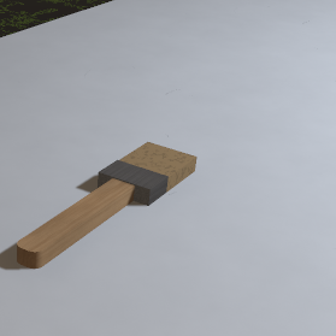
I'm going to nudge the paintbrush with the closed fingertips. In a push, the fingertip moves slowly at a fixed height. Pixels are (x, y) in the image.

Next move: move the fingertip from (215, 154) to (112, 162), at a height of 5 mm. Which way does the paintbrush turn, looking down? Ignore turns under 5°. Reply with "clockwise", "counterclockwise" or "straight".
counterclockwise
